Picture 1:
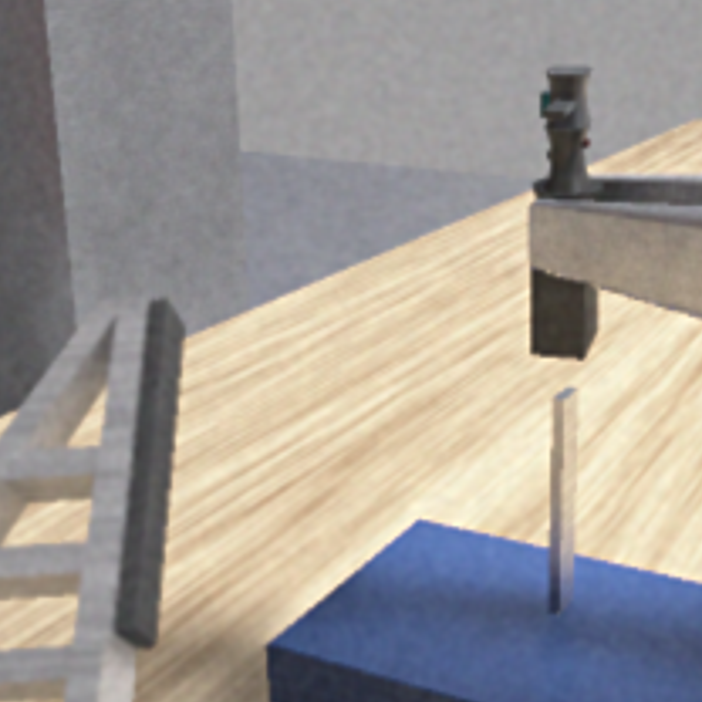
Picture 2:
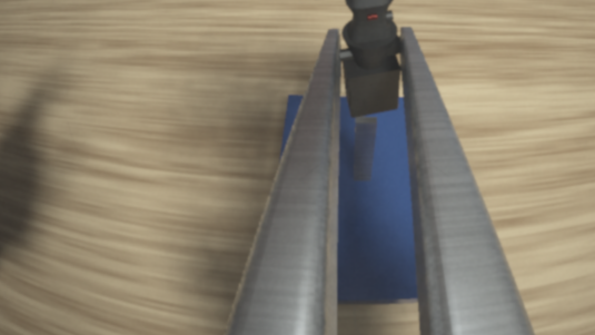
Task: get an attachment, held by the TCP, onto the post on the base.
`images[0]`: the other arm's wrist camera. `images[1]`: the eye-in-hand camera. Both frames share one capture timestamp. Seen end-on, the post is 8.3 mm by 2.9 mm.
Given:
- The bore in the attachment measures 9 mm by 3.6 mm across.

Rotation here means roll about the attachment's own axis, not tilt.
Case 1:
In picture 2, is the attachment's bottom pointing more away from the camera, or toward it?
Away
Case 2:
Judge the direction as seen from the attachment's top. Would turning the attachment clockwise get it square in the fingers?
Yes
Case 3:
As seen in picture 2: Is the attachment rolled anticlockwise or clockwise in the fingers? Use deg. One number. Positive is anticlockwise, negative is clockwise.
11
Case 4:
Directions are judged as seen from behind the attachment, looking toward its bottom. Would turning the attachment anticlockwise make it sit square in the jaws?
No
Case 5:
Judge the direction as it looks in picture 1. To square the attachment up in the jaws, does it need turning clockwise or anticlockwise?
Clockwise
